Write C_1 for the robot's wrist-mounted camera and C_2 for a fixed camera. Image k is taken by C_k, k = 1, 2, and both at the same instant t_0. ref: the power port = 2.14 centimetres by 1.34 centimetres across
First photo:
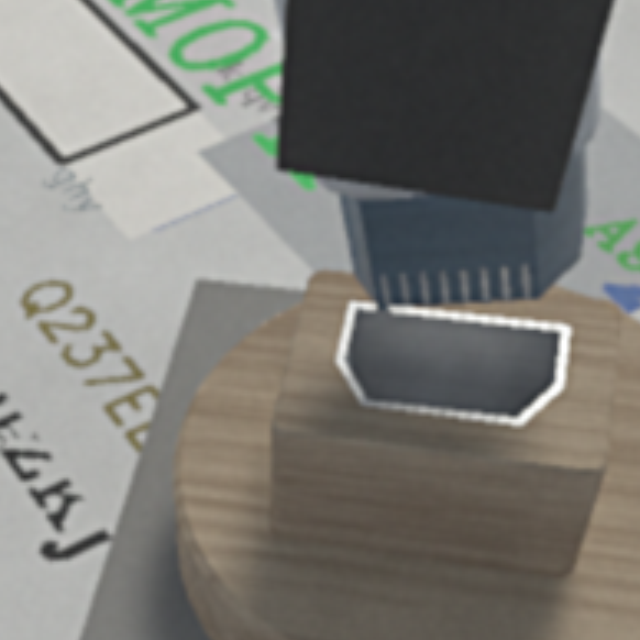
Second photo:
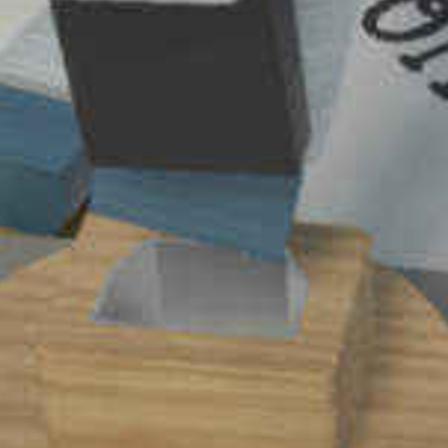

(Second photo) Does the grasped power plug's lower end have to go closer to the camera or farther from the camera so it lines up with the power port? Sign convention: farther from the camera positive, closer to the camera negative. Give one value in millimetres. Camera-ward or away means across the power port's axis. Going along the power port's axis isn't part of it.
0
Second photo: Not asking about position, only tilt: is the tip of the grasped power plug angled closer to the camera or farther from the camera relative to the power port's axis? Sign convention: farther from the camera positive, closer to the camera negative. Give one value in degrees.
4
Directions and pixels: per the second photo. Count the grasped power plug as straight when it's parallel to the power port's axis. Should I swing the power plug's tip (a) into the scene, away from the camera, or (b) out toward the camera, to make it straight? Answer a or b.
b
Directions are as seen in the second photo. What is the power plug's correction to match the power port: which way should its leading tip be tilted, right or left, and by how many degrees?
Right, 12 degrees
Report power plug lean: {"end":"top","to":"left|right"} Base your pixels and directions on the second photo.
{"end":"top","to":"right"}
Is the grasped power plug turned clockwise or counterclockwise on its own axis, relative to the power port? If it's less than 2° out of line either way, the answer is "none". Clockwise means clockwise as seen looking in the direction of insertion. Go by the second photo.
none
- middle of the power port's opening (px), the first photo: (449, 363)
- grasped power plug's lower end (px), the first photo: (466, 260)
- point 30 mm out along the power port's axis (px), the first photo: (494, 84)
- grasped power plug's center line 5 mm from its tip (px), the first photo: (461, 214)
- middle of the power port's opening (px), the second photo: (206, 286)
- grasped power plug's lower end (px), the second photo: (197, 200)
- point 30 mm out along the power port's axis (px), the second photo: (186, 71)
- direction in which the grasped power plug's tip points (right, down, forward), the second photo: [-0.20, 0.79, 0.57]
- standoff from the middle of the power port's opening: 12 mm
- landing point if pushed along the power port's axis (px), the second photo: (205, 287)
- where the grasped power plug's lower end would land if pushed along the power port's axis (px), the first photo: (450, 362)
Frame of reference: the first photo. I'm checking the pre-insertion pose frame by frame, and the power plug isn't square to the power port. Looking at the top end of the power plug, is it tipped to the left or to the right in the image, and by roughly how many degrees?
To the left, about 13°
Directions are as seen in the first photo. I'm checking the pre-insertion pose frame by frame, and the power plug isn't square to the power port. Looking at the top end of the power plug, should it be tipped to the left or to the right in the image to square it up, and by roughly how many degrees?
To the right, about 13°
